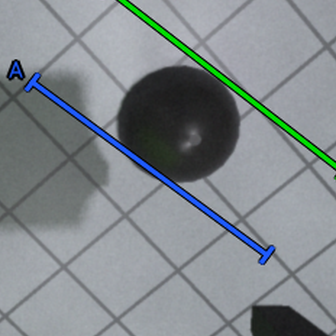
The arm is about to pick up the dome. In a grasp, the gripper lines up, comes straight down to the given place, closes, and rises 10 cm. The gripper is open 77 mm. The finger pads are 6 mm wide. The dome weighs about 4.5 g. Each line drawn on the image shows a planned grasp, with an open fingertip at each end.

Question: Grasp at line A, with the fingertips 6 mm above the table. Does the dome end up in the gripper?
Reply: No
